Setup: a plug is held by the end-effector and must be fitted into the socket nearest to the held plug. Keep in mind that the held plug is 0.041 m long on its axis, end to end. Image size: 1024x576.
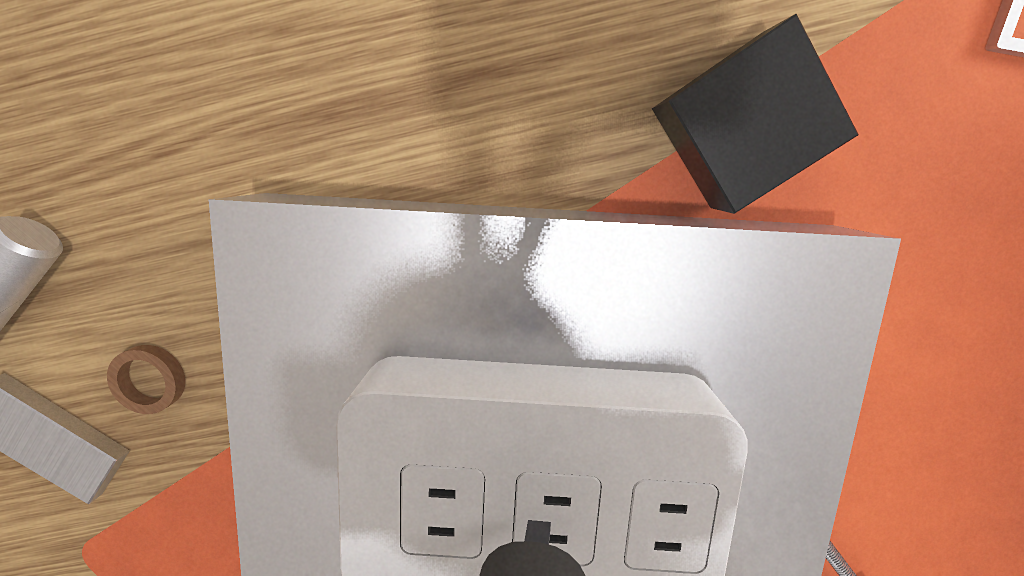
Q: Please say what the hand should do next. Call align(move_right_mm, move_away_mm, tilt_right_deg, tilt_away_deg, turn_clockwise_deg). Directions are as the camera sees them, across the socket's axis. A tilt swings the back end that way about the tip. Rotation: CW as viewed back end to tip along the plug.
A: align(5.0, -2.8, 6, 2, 3)
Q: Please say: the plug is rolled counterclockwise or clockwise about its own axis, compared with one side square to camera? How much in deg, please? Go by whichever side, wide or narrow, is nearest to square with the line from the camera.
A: 6 degrees counterclockwise
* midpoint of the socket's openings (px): x=555, y=520
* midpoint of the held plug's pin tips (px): x=539, y=542
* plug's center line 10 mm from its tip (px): x=535, y=568
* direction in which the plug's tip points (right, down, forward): [0.14, -0.20, 0.97]
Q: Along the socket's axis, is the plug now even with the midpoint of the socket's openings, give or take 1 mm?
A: no
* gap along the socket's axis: 5.3 mm
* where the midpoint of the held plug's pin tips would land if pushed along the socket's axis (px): x=538, y=529
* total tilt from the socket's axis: 7 degrees
